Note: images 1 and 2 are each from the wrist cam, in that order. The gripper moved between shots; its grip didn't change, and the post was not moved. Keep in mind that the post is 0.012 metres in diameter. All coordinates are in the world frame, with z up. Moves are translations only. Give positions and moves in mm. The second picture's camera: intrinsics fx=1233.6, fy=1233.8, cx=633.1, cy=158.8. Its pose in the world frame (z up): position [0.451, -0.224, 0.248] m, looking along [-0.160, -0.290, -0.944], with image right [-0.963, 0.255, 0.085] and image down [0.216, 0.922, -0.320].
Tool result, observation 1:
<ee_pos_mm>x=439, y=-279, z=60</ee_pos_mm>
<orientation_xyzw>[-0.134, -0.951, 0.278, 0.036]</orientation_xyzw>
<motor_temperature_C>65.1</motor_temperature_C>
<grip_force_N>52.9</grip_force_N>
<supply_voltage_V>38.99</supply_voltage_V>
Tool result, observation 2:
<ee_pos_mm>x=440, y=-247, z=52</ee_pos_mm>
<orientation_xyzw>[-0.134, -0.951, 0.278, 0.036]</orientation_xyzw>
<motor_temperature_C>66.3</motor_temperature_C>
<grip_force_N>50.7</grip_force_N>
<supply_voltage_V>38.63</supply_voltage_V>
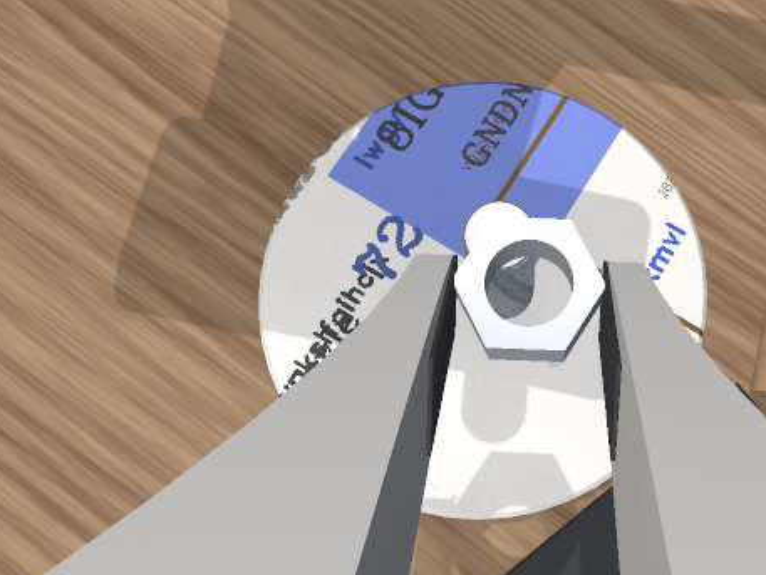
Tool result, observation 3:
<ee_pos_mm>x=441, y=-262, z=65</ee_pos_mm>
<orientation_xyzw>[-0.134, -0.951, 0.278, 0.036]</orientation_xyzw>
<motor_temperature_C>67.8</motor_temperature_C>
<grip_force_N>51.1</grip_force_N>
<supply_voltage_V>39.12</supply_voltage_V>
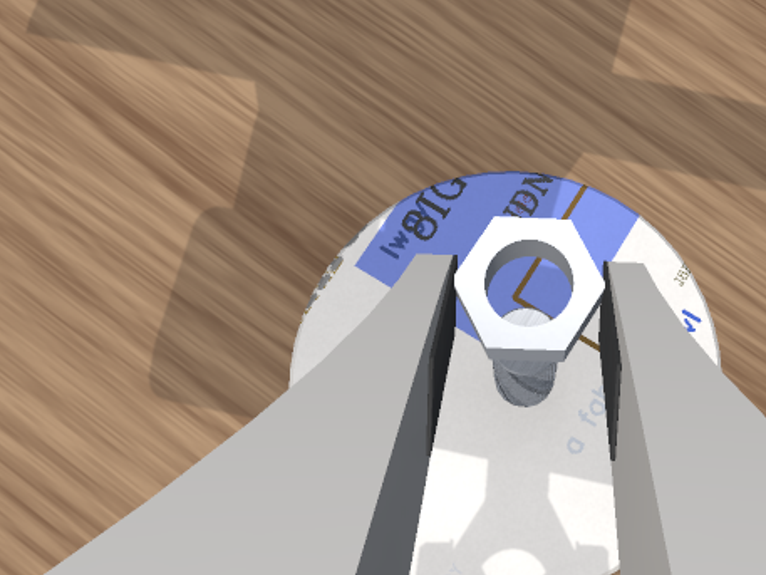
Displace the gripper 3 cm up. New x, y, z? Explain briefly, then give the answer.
Now at x=441, y=-262, z=65
Move by x=0, y=0, z=30
x: 441 + 0 = 441
y: -262 + 0 = -262
z: 65 + 30 = 95
Answer: x=441, y=-262, z=95
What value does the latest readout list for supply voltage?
39.12 V
